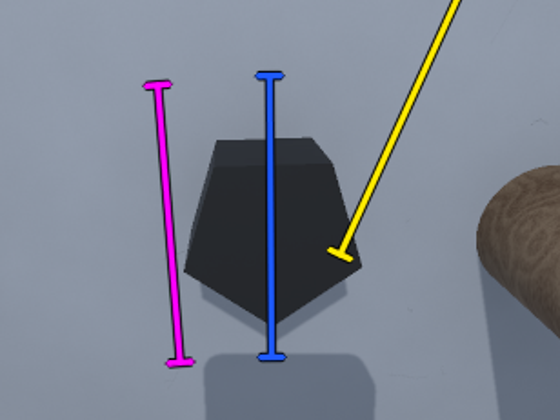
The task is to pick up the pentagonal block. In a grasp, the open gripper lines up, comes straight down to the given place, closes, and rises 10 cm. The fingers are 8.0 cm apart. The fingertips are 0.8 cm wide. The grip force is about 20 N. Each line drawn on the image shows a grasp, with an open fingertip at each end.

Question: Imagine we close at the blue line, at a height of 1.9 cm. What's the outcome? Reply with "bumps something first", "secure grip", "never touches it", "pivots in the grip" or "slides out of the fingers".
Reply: secure grip
